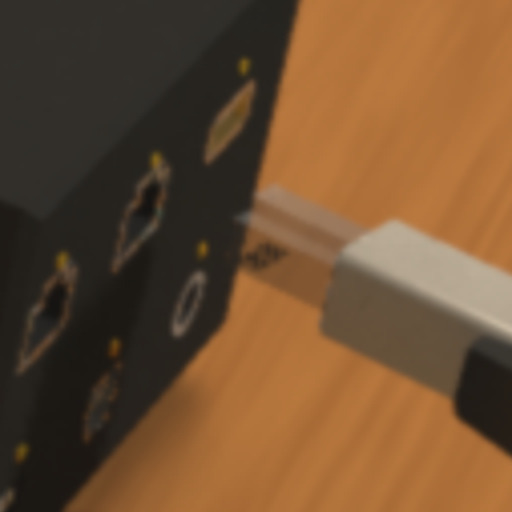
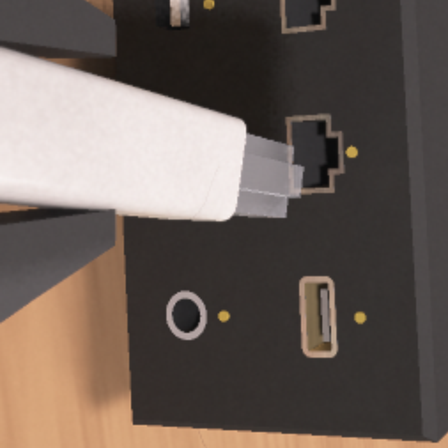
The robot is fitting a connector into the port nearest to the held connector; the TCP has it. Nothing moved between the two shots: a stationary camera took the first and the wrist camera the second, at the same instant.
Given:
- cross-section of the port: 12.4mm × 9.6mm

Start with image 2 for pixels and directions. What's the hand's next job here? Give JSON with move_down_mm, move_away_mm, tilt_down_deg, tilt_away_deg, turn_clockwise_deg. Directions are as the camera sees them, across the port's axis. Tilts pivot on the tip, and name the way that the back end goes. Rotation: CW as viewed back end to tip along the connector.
{"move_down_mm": -4.2, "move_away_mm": 1.9, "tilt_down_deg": 11, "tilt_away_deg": 1, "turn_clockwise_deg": -3}
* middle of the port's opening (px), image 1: [141, 217]
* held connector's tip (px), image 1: [253, 226]
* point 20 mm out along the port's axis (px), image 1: [289, 273]
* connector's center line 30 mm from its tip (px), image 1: [460, 327]
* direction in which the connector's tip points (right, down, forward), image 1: [-0.73, -0.39, 0.56]
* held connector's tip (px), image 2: [273, 181]
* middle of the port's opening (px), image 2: [310, 154]
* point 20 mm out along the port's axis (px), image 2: [231, 158]
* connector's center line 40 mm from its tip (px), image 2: [33, 136]
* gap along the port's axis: 13.1 mm
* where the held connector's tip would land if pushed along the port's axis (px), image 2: [320, 176]
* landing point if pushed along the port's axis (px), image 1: [156, 190]
